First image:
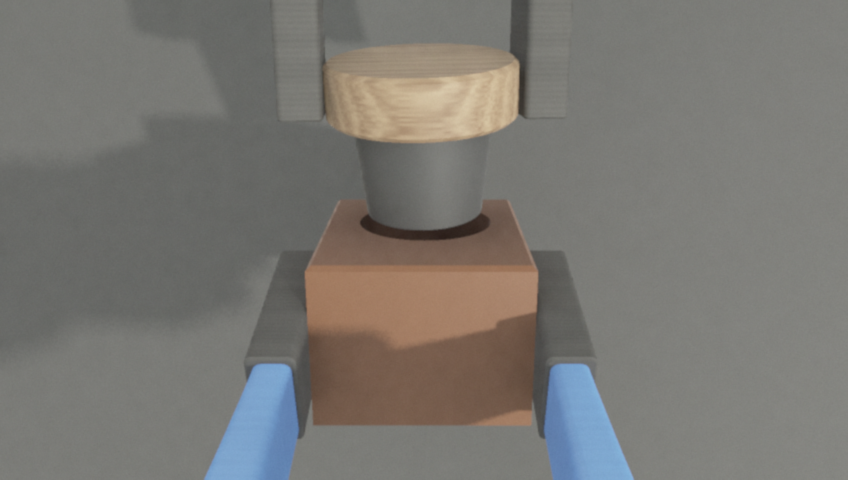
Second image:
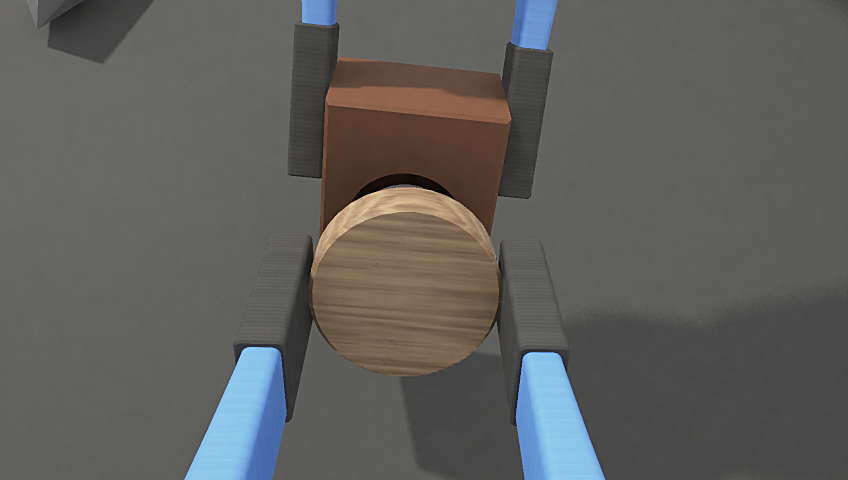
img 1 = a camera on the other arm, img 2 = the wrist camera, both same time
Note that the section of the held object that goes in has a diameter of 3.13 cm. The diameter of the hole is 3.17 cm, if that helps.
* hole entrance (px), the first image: (425, 221)
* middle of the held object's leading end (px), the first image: (424, 207)
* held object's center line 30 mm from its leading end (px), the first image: (421, 83)
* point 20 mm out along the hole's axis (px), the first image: (425, 139)
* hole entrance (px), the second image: (404, 226)
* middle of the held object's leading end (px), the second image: (404, 232)
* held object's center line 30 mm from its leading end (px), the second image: (405, 286)
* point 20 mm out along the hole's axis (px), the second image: (402, 266)
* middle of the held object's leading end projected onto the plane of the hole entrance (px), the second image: (404, 226)
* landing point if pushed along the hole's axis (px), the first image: (424, 220)
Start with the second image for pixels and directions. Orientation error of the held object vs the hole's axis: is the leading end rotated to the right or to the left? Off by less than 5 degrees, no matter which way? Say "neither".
neither
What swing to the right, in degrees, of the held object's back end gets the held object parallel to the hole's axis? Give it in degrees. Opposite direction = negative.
-2
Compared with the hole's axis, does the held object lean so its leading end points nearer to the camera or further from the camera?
further
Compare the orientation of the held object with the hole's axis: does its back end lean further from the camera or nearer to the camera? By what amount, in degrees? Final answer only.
nearer, 6 degrees
